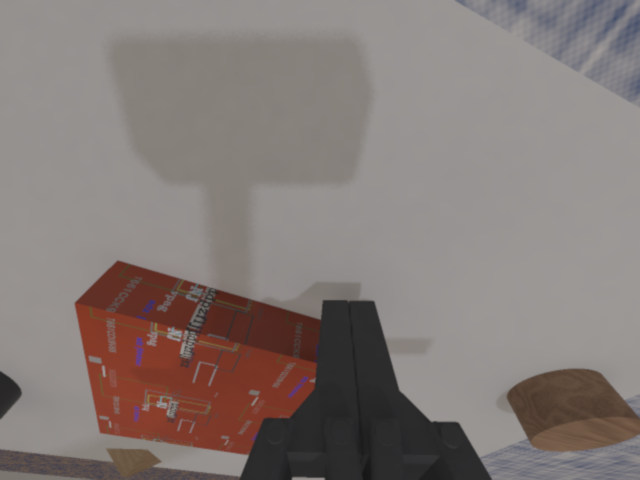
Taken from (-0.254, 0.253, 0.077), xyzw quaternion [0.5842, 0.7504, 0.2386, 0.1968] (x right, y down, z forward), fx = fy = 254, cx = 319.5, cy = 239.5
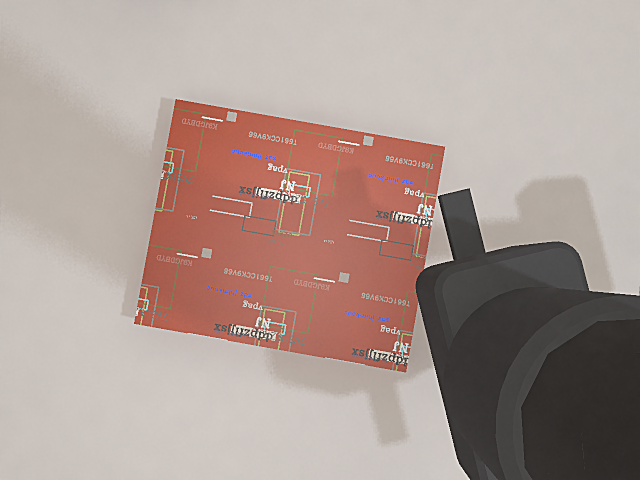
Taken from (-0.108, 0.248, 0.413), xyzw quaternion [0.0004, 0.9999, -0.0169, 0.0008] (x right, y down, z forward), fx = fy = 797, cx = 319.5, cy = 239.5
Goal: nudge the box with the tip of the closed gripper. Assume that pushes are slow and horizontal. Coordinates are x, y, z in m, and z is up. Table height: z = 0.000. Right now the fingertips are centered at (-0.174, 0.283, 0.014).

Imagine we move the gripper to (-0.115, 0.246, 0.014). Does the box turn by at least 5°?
No.
